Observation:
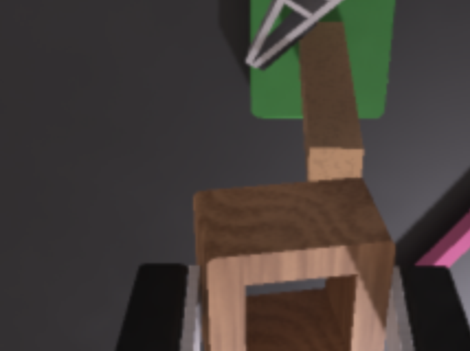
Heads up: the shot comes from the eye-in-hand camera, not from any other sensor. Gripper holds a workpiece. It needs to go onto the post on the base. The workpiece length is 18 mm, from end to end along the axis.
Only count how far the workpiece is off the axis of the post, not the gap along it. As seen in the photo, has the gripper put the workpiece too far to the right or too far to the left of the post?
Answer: It has put it too far to the left.
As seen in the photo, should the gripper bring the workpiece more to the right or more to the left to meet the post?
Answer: It should bring it more to the right.
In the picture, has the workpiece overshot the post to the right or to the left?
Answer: It has overshot to the left.
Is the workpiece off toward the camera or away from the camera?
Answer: toward the camera
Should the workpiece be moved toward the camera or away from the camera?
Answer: away from the camera
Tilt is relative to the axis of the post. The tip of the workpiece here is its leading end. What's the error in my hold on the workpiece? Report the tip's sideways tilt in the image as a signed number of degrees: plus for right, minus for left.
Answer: -10°
